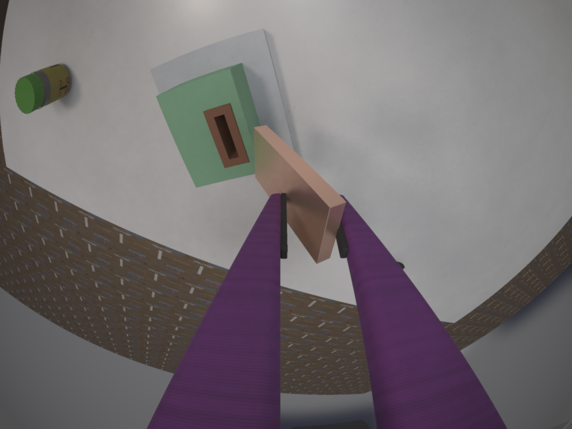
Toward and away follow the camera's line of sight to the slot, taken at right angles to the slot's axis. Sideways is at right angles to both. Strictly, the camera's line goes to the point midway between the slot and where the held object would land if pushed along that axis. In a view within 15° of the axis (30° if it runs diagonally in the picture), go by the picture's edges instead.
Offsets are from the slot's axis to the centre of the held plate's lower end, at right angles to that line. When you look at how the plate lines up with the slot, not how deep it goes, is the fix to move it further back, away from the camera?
Yes
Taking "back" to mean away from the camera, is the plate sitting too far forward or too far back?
too far forward
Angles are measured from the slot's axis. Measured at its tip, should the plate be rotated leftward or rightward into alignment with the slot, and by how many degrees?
Rightward, 27°
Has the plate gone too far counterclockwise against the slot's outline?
No
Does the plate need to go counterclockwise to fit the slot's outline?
Yes
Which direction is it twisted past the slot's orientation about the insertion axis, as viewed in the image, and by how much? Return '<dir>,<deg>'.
clockwise,14
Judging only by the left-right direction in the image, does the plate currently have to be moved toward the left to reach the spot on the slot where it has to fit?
Yes
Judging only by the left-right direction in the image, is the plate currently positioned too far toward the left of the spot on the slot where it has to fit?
No
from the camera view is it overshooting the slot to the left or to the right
to the right
